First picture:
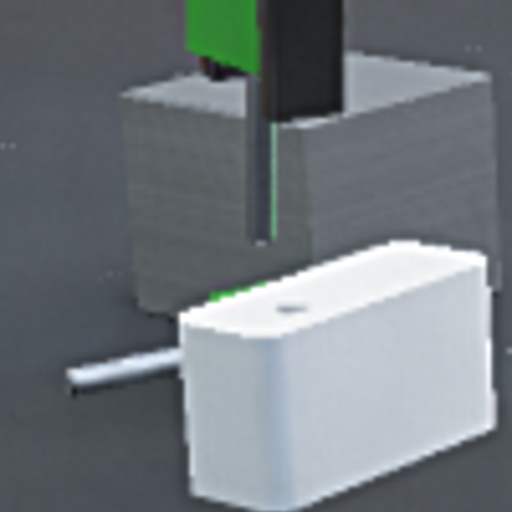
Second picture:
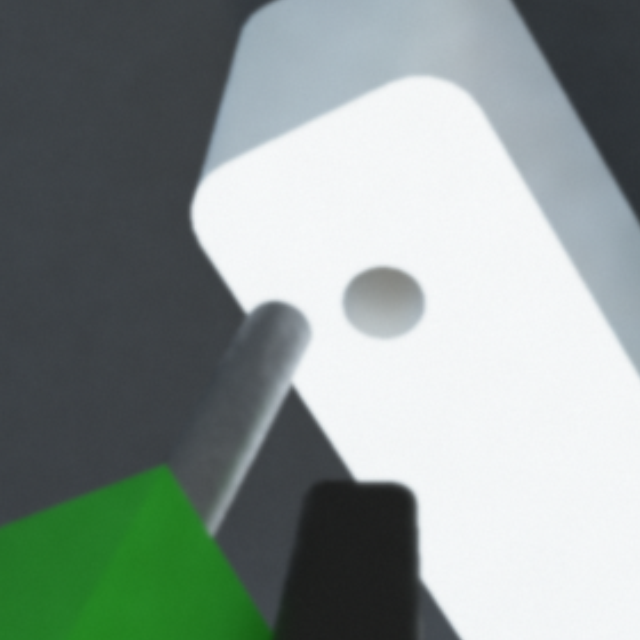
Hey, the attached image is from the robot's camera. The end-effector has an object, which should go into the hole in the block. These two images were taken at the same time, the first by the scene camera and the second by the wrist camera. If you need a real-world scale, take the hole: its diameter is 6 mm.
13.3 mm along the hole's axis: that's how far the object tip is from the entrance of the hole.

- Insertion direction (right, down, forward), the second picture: [-0.05, -0.37, 0.93]
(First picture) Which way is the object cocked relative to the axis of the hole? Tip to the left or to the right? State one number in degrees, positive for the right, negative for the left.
-4
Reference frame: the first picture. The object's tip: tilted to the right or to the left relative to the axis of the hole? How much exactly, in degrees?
4° left
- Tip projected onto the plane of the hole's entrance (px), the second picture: [299, 228]
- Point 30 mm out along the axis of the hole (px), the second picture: [356, 558]
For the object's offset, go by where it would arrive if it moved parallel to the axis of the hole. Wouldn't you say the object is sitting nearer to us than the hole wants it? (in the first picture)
Yes
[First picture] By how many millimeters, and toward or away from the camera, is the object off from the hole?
7.2 mm toward the camera.
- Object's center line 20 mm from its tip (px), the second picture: [183, 507]
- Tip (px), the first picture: [260, 240]
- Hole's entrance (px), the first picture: [290, 308]
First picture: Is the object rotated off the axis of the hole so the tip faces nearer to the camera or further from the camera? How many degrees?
10° further
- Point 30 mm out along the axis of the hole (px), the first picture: [278, 121]
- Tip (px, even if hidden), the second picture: [281, 326]
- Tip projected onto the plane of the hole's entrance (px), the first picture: [266, 322]
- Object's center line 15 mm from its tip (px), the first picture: [261, 149]
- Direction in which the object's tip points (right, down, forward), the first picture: [-0.05, 0.88, 0.46]
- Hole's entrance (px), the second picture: [383, 303]
